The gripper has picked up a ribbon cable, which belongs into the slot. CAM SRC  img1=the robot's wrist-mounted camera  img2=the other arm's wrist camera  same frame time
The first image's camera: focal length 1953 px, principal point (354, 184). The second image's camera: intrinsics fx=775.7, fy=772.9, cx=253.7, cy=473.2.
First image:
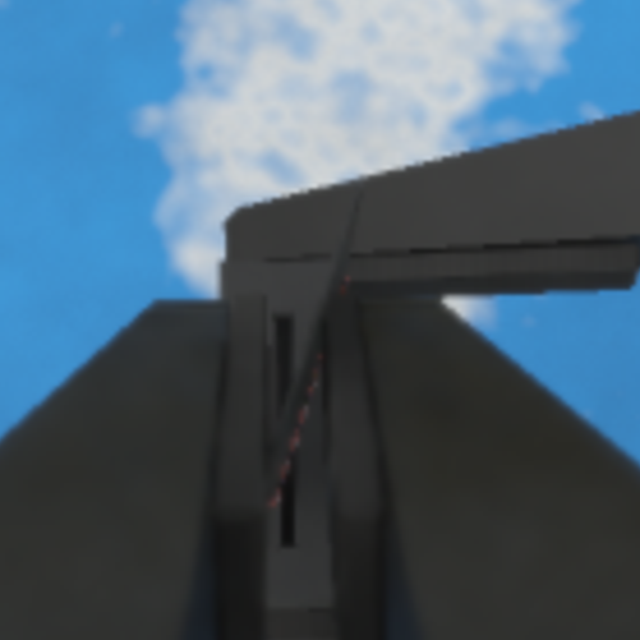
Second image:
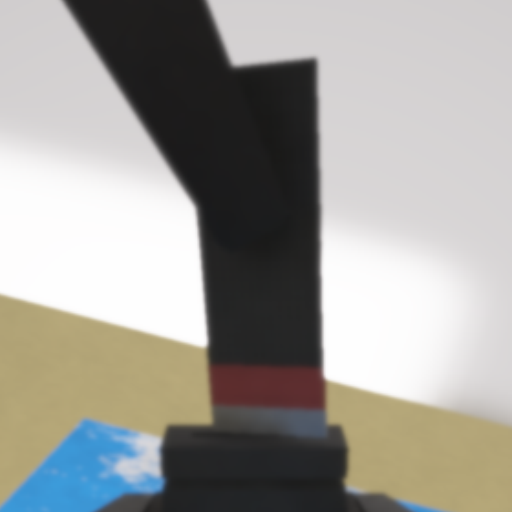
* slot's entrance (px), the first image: (286, 427)
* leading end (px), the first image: (306, 398)
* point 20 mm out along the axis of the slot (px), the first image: (283, 390)
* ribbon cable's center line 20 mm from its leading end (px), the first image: (308, 374)
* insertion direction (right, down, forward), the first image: [-0.03, 0.25, 0.97]
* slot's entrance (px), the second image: (254, 434)
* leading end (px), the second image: (268, 433)
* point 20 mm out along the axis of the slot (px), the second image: (254, 295)
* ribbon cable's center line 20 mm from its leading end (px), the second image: (261, 293)
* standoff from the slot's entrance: 0.6 mm
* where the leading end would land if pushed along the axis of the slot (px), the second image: (268, 437)
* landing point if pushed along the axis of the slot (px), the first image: (306, 399)
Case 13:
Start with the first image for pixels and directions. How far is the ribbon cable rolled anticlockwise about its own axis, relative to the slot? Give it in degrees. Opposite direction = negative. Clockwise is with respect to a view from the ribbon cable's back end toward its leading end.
-19
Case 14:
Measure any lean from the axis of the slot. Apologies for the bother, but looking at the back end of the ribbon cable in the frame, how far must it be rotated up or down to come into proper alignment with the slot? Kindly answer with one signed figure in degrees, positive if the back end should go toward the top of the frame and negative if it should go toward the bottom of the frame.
+3°
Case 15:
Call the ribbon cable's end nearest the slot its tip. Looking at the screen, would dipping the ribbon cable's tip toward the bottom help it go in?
Yes
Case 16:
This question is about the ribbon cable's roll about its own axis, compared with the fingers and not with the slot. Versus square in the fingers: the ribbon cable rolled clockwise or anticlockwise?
clockwise
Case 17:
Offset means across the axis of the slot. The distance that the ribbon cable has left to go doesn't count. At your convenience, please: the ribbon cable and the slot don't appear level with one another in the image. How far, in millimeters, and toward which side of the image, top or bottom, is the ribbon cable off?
Toward the top, 2.2 mm
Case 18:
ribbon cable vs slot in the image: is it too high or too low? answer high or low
high
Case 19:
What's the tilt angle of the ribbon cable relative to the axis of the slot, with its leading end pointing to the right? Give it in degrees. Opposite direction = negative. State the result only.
0
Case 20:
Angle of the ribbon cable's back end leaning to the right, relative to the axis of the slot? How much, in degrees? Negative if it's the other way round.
0
